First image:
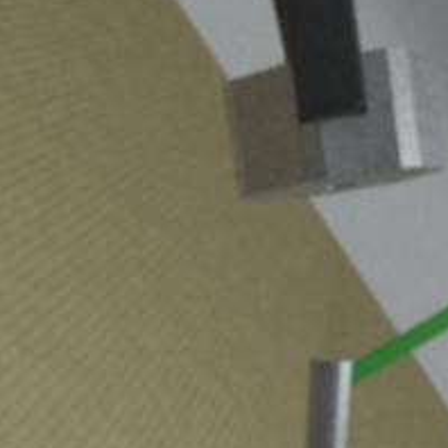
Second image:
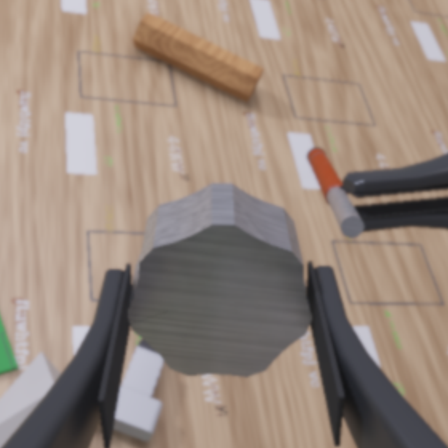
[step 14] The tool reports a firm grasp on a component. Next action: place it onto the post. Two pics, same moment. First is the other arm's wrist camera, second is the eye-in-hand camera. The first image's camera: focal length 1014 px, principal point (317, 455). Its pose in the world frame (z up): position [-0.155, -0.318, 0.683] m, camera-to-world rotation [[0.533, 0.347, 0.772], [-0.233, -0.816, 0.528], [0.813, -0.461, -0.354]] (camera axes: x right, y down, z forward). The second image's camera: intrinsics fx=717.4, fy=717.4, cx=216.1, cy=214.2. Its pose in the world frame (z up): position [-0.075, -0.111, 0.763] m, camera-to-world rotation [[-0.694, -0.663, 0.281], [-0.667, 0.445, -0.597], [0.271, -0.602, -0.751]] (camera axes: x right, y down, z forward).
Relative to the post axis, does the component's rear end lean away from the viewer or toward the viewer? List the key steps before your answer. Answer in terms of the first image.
Leading end at (341, 186)
10 mm back along its center line: (332, 122)
If it were straight, that would be at (345, 122)
The difference has a component of 0.6 px toward the viewer
At about 1.15 px/mm, that's 0.6 / 1.15 = 0.5 mm
Its rear end leans asin(0.5 / 10) = 3° that way, so its leading end points away from the viewer
Answer: toward

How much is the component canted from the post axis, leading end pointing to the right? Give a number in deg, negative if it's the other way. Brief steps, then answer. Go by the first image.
Leading end at (341, 186)
10 mm back along its center line: (332, 122)
If it were straight, that would be at (345, 122)
The difference has a component of 12.8 px to the left
At about 6.18 px/mm, that's 12.8 / 6.18 = 2.1 mm
Its rear end leans asin(2.1 / 10) = 12° that way, so its leading end points to the right
Answer: 12

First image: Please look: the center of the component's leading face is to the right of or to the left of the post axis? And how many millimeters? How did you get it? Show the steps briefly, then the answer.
Leading end at (341, 186), post at (330, 360)
Gap along the axis ≈ 26.8 mm
Pushed straight on, it lands at (331, 351)
Its miss has a component of 0.1 px to the right
Scale that way ≈ 6.58 px/mm
Offset = 0.1 / 6.58 = 0.0 mm
Answer: 0.0 mm

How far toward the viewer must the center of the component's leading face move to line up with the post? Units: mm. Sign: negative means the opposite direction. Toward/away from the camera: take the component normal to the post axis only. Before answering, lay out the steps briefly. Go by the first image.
The first image: leading end at (341, 186), post at (330, 360)
The second image: leading end at (219, 258), post at (352, 227)
Let g be the gap along the axis, d the offset away from the first image's camera, and s the offset to the right in the first image
s ≈ 0.0 mm
In the first image it looks 28.2 mm out along the axis: 1.0 g + 0.05 d = 28.2
In the second image it looks -26.8 mm across the axis (right is positive): -0.87 d + 0.49 s = -26.8
Solving: g = 26.7 mm, d = 30.8 mm
Answer: 30.8
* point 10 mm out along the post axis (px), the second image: (358, 239)
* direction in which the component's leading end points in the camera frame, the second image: [0.00, -0.46, 0.89]
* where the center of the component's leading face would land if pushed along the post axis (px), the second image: (223, 222)

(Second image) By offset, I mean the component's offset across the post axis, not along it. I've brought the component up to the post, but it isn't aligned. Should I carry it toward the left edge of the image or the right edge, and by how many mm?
The right edge, 30.0 mm

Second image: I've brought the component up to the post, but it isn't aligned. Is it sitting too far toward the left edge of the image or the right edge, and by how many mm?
The left edge, 30.0 mm
